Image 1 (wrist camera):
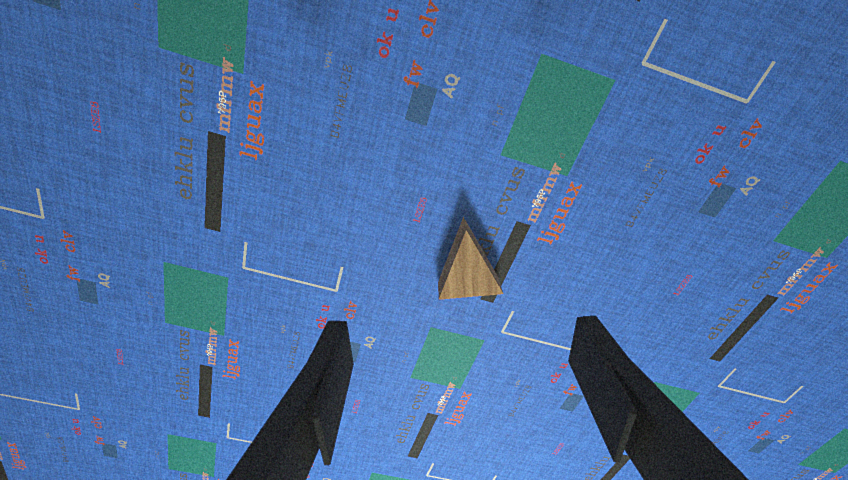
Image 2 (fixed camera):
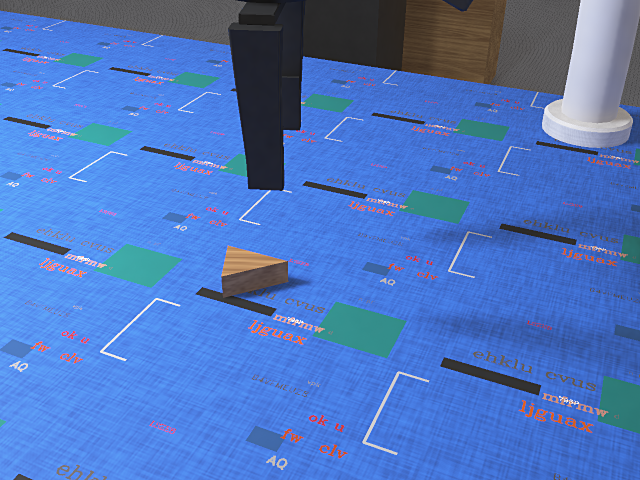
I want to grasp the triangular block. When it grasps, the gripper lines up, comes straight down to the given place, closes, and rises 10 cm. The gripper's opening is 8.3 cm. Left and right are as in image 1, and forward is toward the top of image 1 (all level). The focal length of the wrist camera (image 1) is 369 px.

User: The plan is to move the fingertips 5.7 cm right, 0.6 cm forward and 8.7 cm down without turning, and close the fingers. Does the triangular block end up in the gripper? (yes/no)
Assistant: no

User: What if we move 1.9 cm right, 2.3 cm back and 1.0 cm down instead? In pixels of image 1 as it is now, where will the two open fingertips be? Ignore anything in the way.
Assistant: [404, 368] and [599, 365]

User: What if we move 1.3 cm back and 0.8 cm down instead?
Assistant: [357, 352] and [558, 349]

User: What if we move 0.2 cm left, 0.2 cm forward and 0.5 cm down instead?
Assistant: [347, 330] and [563, 326]

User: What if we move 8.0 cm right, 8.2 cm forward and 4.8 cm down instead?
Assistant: [559, 96] and [777, 90]

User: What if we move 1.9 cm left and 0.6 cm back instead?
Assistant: [303, 354] and [519, 350]

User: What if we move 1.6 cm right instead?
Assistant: [392, 343] and [613, 339]

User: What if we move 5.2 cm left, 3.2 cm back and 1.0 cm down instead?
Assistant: [243, 382] and [430, 379]

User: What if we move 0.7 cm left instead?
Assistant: [332, 343] and [552, 339]
